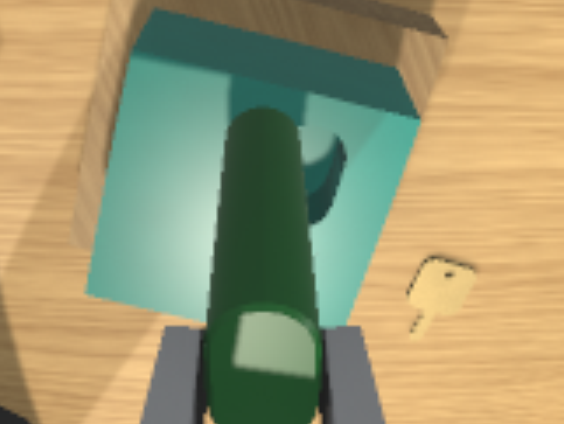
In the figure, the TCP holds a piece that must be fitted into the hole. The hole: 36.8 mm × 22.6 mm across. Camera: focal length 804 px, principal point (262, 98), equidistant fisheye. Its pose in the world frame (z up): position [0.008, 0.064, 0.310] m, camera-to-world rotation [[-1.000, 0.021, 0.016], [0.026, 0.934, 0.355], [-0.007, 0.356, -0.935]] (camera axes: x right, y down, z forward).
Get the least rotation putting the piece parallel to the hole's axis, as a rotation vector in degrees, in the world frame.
[0, 0, 0]
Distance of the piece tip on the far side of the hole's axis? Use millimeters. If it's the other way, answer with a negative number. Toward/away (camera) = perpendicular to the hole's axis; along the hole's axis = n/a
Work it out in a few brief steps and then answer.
Tip at (262, 162), hole at (304, 178)
Gap along the axis ≈ 10.1 mm
Pushed straight in, it lands at (262, 148)
Its miss has a component of 31.7 px nearer to the camera
Scale that way ≈ 2.9 px/mm
Offset = 31.7 / 2.9 = 10.9 mm
So: -10.9
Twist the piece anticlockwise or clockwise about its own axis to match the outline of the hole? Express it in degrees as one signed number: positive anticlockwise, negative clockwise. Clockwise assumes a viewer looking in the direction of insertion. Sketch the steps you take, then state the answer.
Across its tip, its midline runs from (229, 162) to (295, 162)
Matched to the hole, that would run from (230, 154) to (294, 169)
So it's rolled about 14° anticlockwise
So: -14
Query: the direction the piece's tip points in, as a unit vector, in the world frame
[0.01, 0.00, -1.00]
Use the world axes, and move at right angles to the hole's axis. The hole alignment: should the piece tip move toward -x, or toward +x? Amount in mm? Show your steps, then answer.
Move to the right ≈ 12.4 mm, along [-1.00, -0.02, 0.00]
Move further from the camera ≈ 10.9 mm, along [-0.02, 1.00, 0.00]
x: 12.4 × -1.0 + 10.9 × -0.02 = -12.6 mm
So: -x, 12.6 mm
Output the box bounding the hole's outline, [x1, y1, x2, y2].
[262, 125, 346, 228]
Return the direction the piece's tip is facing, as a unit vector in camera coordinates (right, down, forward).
[0.00, -0.36, 0.93]
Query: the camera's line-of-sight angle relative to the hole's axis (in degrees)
27°
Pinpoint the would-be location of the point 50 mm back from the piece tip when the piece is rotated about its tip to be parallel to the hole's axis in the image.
(261, 251)
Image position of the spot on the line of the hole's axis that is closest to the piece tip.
(305, 193)
